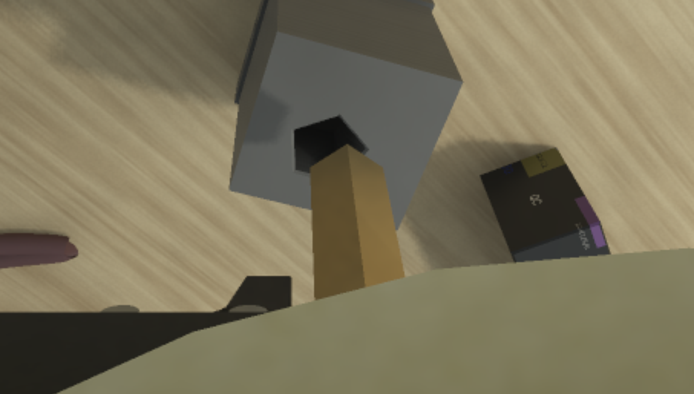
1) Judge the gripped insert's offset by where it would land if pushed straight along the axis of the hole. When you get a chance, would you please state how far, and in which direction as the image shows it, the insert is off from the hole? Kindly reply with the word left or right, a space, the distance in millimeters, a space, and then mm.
right 3.5 mm

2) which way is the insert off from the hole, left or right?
right

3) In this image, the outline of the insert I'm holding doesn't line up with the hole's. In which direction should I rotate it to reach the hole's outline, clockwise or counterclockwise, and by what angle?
Clockwise, 17°.

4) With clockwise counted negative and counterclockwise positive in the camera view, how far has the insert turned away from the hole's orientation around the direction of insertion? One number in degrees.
+17°

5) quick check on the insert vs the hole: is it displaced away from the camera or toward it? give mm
toward the camera, 4.9 mm

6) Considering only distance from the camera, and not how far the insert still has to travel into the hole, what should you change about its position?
Move it farther from the camera

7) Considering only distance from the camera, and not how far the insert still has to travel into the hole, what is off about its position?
It is too close to the camera

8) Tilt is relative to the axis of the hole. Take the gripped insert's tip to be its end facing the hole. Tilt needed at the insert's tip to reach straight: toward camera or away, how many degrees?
Toward, 3°

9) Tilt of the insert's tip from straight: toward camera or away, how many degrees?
Away, 3°

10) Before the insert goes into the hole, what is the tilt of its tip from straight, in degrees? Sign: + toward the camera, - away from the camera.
-3°
